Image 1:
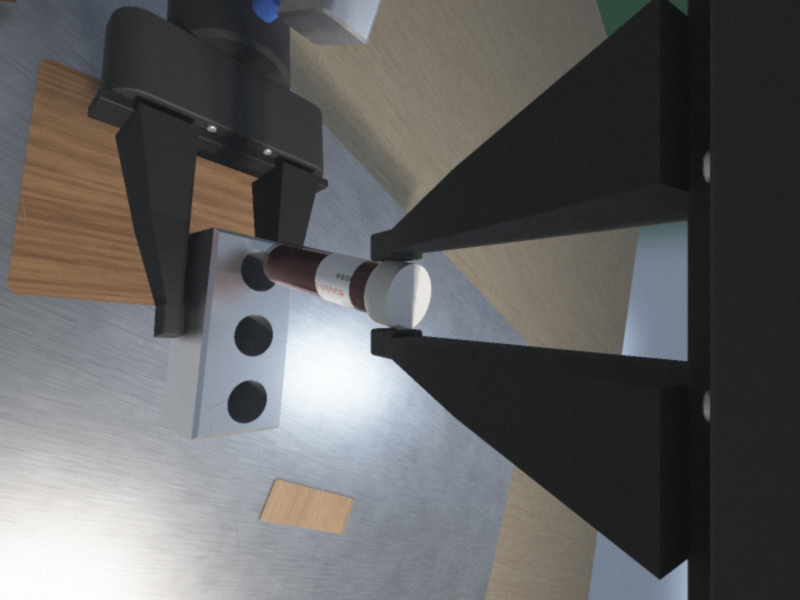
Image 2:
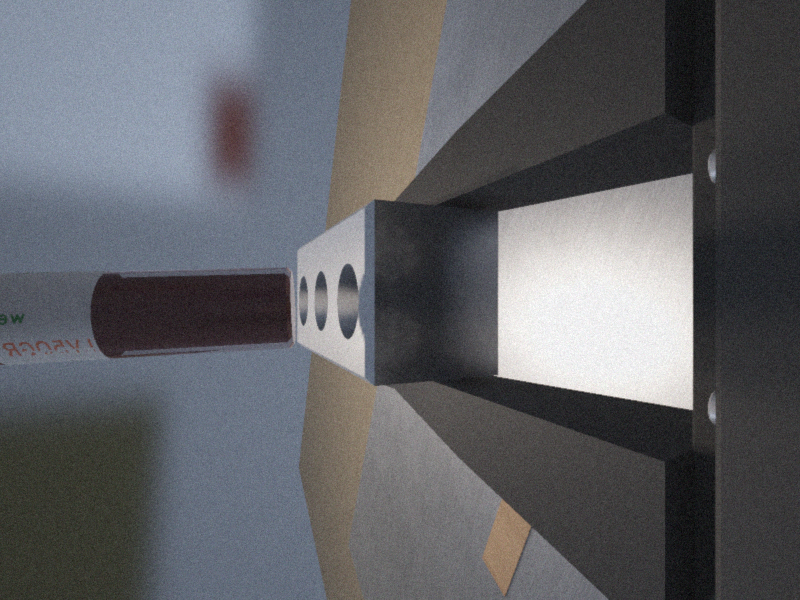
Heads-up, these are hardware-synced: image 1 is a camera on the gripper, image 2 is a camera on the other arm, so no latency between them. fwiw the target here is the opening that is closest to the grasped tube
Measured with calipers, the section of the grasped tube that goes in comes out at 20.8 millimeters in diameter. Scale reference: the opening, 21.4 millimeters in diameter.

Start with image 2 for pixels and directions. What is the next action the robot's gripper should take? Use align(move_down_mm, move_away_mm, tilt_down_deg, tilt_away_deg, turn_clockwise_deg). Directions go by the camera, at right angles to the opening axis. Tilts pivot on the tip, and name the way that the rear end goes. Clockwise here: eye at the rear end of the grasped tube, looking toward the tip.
align(-1.6, 3.7, -2, -12, 0)
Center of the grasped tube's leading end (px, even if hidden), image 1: (280, 262)
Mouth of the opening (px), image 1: (260, 271)
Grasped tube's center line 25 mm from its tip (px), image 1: (311, 270)
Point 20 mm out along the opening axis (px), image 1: (282, 268)
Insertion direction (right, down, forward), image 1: [-0.75, 0.01, 0.66]
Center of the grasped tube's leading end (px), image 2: (293, 307)
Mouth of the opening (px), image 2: (347, 301)
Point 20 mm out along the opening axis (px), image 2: (273, 301)
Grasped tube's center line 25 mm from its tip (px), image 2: (189, 311)
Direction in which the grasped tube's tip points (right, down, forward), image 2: [0.98, -0.04, 0.19]
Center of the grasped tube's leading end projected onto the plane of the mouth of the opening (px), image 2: (350, 307)
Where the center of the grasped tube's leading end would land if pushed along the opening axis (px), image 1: (264, 264)
